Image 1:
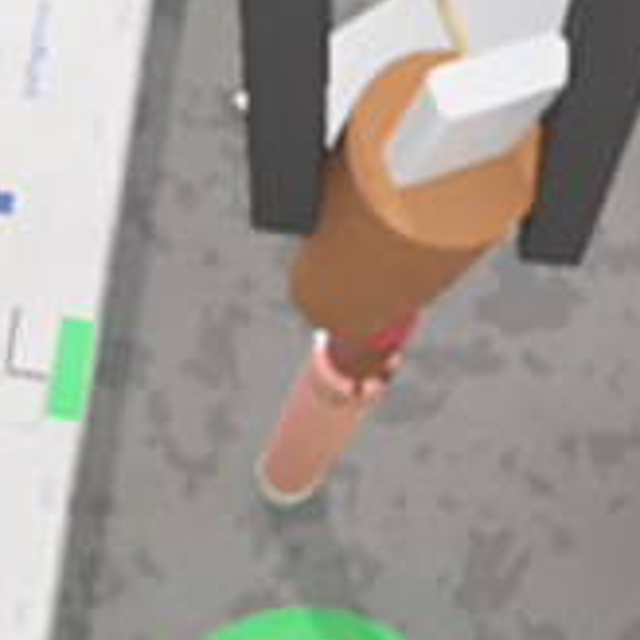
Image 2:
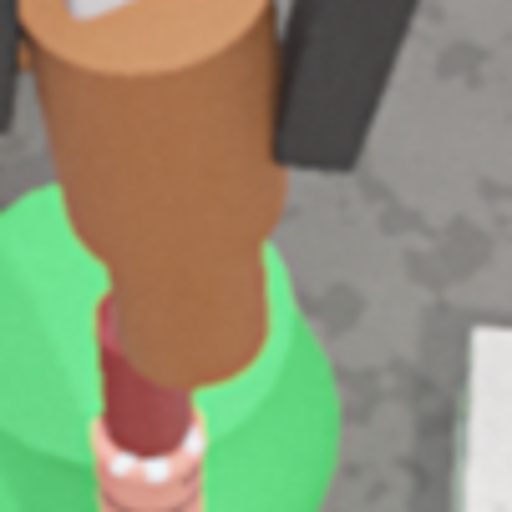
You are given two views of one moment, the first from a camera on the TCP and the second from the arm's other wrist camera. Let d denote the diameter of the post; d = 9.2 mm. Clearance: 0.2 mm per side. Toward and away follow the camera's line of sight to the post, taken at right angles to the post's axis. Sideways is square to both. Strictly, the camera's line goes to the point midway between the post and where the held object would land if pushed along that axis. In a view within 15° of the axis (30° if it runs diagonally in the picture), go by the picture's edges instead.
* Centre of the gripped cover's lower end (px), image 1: [344, 281]
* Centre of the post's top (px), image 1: [382, 306]
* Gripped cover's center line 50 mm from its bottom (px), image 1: [457, 133]
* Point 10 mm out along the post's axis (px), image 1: [395, 282]
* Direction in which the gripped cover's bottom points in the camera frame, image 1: [-0.24, 0.07, 0.97]
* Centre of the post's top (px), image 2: [142, 307]
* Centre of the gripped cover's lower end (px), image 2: [194, 326]
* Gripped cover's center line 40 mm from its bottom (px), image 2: [151, 30]
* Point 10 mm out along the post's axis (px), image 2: [139, 245]
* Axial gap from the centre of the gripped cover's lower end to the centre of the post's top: 1 mm
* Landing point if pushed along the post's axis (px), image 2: [194, 330]
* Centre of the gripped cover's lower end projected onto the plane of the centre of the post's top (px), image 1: [343, 282]

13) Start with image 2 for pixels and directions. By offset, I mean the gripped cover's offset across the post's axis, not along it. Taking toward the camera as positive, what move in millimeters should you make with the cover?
-3 mm

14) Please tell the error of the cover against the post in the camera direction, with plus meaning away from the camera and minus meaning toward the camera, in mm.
-3 mm

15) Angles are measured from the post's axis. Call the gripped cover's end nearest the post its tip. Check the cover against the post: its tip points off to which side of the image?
Right

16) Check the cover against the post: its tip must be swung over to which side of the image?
Left

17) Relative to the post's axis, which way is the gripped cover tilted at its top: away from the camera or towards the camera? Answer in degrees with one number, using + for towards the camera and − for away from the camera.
-1
